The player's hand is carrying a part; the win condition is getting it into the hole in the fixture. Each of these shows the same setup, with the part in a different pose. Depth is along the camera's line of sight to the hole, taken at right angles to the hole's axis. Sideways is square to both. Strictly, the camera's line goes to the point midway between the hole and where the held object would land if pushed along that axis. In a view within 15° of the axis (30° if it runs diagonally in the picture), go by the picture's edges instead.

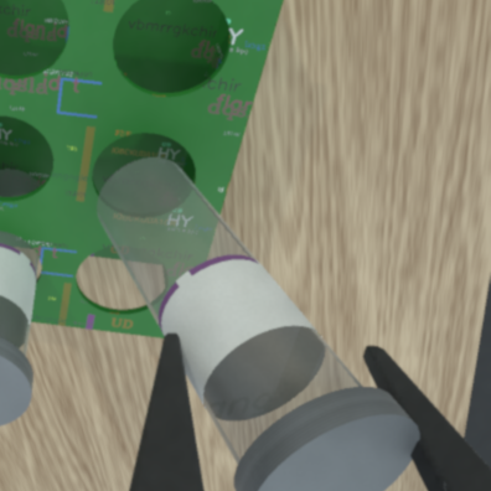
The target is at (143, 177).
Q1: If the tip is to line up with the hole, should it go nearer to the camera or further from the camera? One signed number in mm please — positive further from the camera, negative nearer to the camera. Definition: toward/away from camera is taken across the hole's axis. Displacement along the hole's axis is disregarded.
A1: -1.8

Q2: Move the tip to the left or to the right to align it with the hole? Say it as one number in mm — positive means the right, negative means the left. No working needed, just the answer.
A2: 1.3

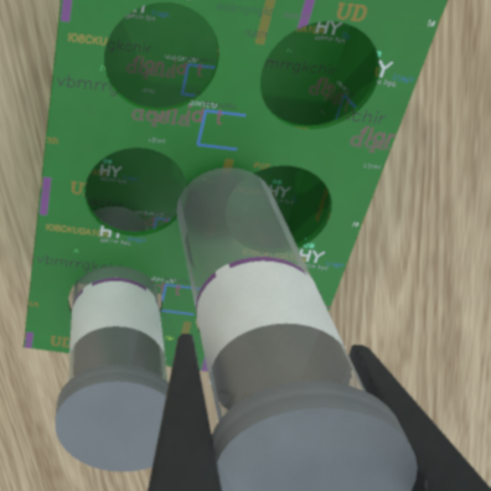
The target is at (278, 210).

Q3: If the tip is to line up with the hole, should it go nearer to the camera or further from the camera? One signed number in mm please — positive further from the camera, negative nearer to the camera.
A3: 7.7

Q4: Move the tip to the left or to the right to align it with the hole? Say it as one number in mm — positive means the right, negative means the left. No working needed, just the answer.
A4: 13.3
